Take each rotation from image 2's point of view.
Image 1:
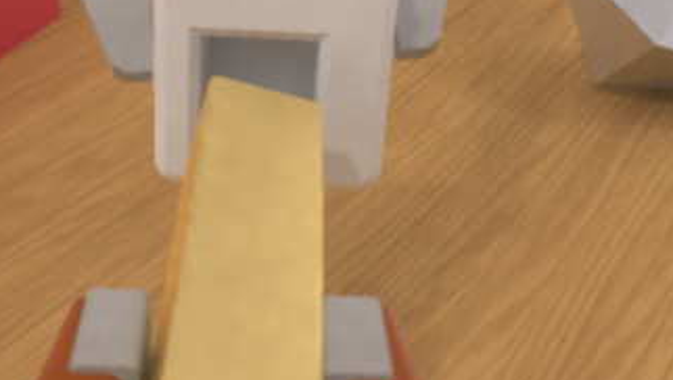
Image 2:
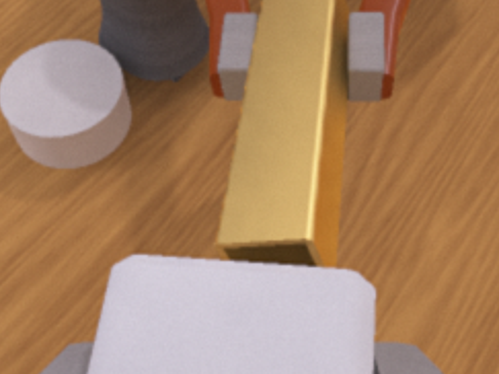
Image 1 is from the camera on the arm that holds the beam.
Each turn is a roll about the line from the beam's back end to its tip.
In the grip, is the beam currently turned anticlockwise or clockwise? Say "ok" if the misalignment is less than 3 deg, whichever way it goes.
anticlockwise
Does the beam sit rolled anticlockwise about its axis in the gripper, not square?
yes
